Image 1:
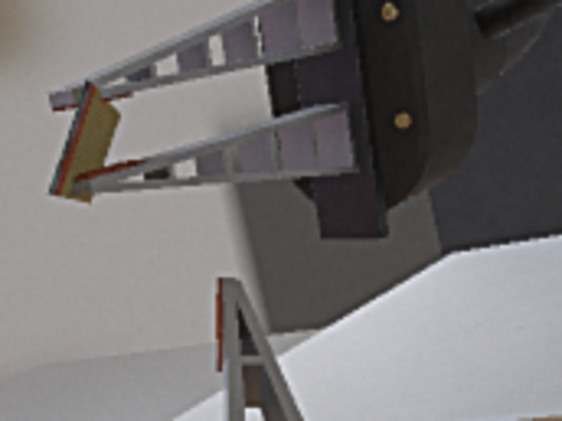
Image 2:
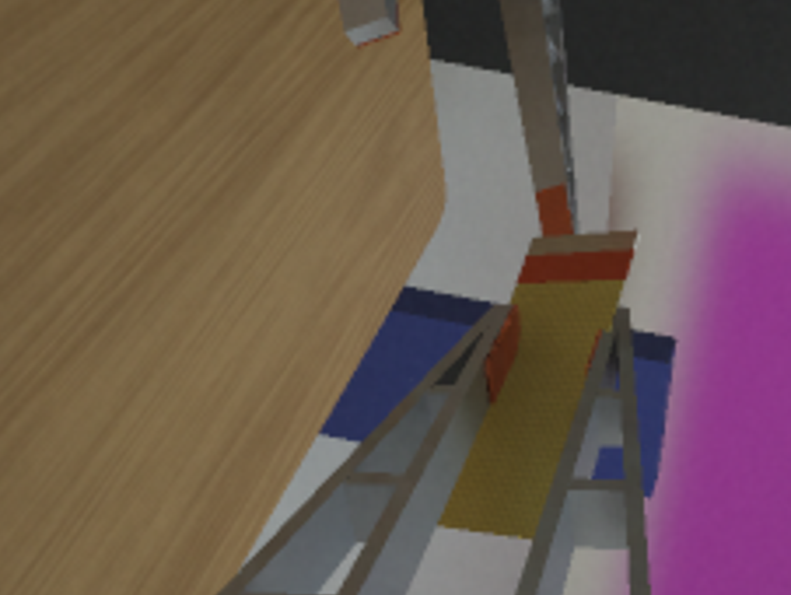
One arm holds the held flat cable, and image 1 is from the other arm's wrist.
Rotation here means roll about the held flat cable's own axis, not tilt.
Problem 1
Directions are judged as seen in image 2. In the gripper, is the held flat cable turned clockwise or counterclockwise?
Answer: Counterclockwise
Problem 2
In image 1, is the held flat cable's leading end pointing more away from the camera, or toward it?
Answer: Toward
